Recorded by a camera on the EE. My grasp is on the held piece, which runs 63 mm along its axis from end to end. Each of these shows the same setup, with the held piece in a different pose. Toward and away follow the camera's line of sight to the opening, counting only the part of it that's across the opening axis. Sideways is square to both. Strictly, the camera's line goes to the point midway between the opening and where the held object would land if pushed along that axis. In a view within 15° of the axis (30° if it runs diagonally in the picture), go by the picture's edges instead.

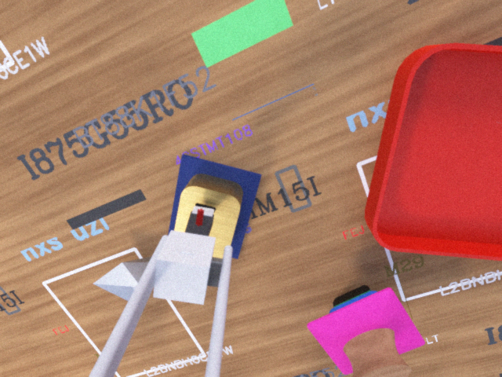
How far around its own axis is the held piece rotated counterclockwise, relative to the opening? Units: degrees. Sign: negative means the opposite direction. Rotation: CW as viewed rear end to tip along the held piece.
+4
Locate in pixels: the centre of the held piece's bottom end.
(203, 212)
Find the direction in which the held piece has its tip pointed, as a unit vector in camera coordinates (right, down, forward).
[0.00, -0.35, 0.93]

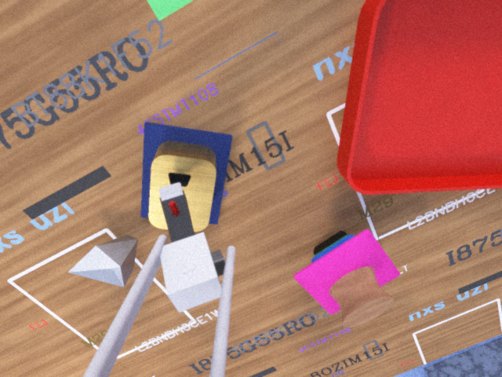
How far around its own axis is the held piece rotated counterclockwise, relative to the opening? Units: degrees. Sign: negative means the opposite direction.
+20
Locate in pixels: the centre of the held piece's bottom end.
(171, 189)
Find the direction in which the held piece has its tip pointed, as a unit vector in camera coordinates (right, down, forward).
[-0.34, -0.68, 0.65]

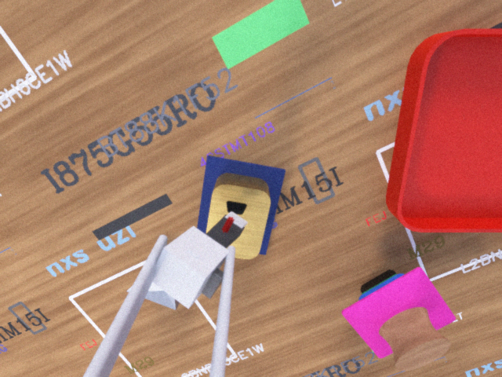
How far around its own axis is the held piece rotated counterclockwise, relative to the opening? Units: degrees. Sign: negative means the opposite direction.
-17
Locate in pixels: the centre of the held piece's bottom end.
(237, 221)
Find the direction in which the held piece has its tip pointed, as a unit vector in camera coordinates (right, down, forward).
[0.34, -0.26, 0.90]

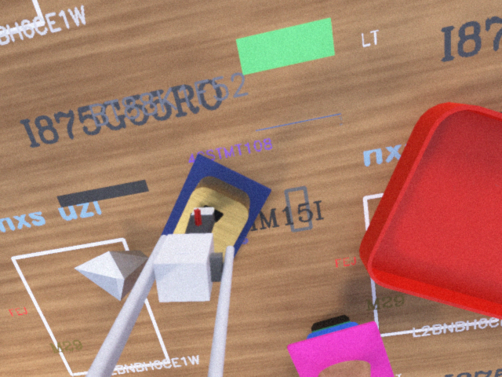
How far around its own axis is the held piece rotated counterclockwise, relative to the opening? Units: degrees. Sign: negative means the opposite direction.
+28
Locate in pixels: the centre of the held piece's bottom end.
(204, 212)
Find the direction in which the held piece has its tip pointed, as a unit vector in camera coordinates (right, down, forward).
[0.00, -0.35, 0.93]

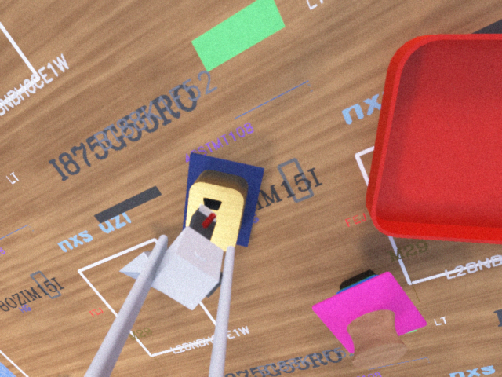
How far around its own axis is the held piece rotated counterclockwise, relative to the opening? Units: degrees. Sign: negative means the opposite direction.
-28
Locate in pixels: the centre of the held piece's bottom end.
(206, 213)
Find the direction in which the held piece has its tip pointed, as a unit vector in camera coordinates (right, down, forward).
[0.00, -0.35, 0.93]

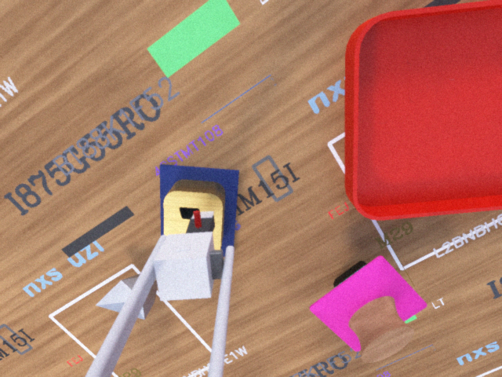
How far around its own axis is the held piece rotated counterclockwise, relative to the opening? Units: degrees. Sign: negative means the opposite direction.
+9
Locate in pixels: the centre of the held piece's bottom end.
(204, 217)
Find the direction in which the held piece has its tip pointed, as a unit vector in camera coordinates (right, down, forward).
[-0.01, -0.29, 0.96]

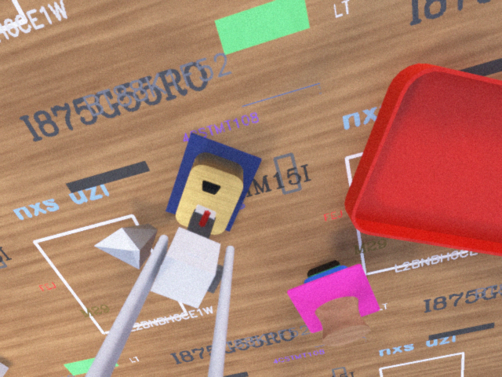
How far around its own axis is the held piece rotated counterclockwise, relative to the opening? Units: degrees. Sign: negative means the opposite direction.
-4
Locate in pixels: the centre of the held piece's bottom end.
(204, 212)
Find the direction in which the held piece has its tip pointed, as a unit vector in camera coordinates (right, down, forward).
[0.00, -0.35, 0.93]
